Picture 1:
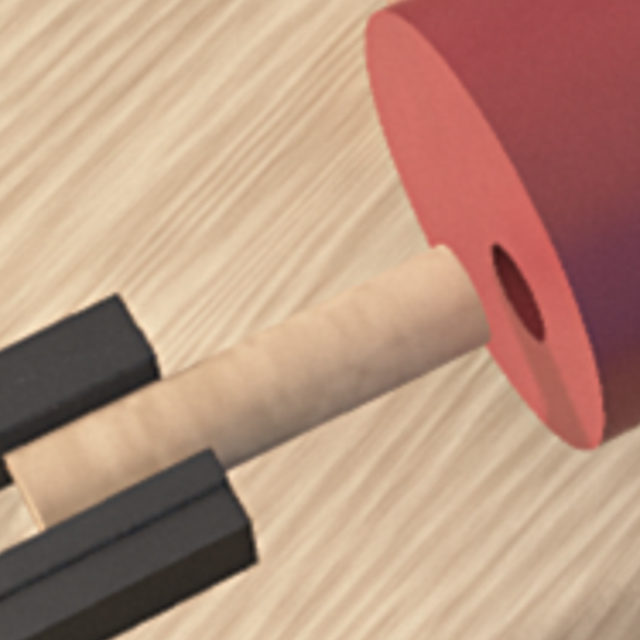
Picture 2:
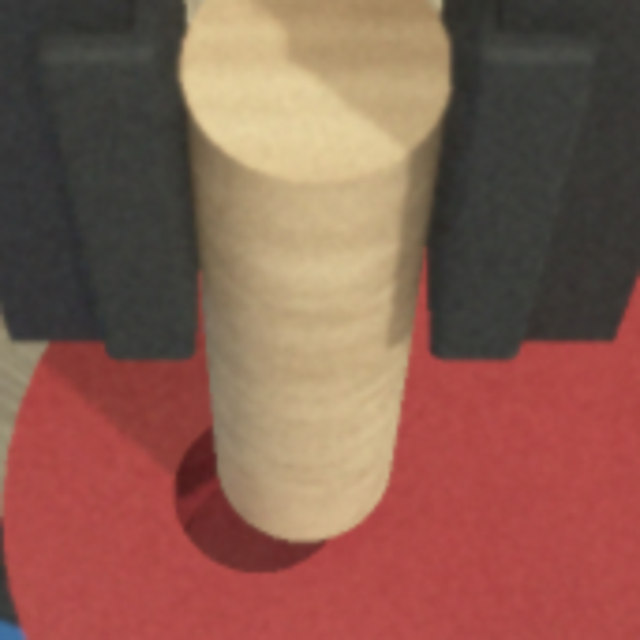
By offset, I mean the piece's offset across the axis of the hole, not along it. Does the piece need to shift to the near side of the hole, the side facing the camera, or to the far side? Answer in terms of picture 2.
near

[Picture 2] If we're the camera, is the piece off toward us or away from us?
away from us

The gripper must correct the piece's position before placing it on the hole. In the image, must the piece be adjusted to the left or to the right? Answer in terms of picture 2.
To the left

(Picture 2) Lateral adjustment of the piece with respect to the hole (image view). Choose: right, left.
Left
